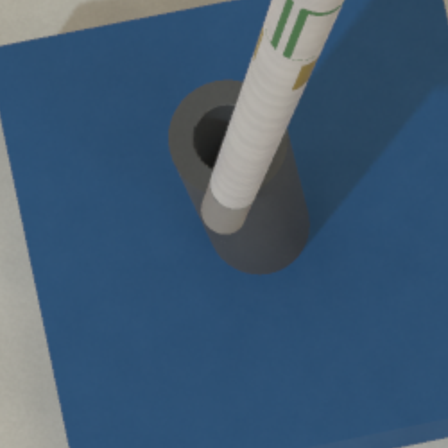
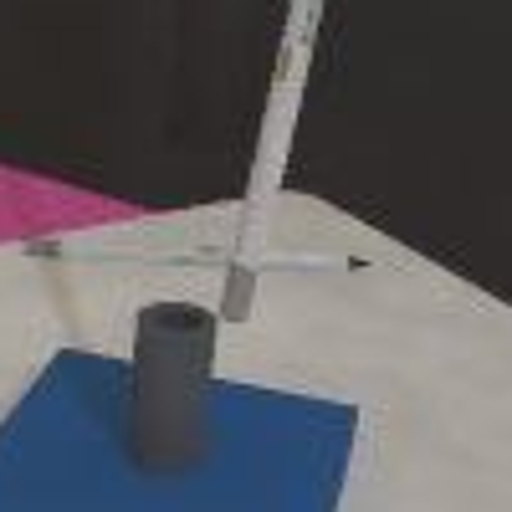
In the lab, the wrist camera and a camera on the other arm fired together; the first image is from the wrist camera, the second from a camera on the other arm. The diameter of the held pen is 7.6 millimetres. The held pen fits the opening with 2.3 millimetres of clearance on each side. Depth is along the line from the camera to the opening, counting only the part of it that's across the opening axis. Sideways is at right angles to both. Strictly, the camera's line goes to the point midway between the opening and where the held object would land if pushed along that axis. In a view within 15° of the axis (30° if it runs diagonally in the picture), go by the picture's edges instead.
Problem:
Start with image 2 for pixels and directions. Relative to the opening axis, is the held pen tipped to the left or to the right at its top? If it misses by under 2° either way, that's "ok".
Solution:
right
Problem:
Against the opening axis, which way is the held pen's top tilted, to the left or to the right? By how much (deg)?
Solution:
right, 8°
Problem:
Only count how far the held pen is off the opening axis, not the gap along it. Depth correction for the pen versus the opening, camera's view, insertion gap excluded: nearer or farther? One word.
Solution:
farther
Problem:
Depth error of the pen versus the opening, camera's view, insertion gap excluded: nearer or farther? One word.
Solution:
nearer
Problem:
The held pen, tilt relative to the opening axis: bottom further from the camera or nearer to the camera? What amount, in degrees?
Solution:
nearer, 14°
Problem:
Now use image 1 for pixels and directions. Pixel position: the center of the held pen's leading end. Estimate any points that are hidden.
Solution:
(222, 214)
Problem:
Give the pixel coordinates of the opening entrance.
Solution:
(228, 138)
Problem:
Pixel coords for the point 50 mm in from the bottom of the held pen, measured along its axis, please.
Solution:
(269, 97)
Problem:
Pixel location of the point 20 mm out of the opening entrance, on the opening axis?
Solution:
(209, 86)
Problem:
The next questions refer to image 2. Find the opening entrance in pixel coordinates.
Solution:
(176, 319)
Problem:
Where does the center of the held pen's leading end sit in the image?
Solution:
(231, 319)
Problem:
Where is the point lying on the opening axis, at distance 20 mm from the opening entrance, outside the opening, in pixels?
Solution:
(182, 248)
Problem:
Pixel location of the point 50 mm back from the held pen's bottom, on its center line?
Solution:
(278, 125)
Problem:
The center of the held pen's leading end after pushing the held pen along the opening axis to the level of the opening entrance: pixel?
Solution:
(230, 336)
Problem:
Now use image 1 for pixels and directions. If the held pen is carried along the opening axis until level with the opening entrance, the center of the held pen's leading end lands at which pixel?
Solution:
(226, 223)
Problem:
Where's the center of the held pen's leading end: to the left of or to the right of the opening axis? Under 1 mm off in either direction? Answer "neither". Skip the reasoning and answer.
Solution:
left
